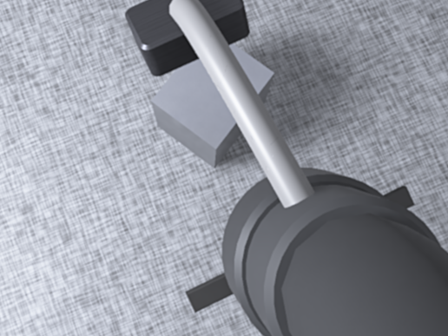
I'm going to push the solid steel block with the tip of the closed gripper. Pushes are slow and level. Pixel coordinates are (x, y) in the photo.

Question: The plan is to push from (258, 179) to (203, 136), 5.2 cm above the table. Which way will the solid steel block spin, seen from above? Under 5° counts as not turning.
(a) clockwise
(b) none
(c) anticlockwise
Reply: a
